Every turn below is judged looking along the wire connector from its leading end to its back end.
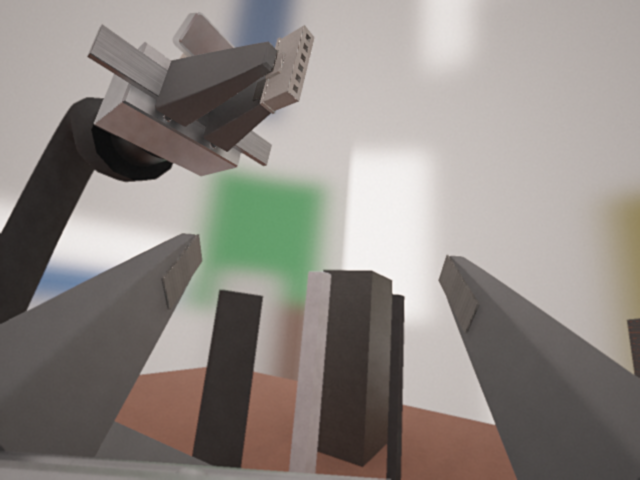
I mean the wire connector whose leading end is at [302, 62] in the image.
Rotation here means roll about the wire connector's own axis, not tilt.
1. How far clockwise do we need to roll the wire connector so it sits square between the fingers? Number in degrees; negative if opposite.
-0.3
